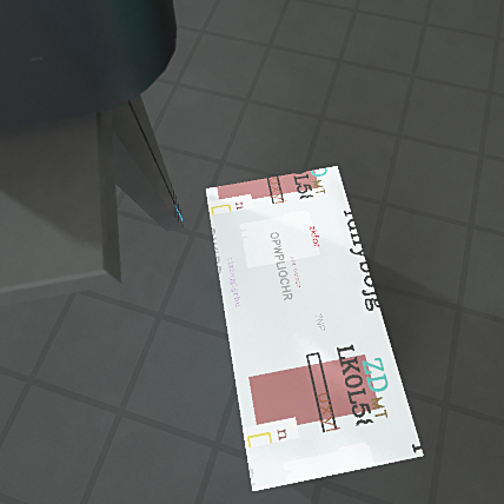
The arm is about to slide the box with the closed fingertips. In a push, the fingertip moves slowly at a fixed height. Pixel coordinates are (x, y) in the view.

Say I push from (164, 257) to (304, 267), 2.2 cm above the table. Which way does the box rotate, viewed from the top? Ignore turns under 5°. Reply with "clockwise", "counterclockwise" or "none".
clockwise

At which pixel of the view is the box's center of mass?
(295, 323)

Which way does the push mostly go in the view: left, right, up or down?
right
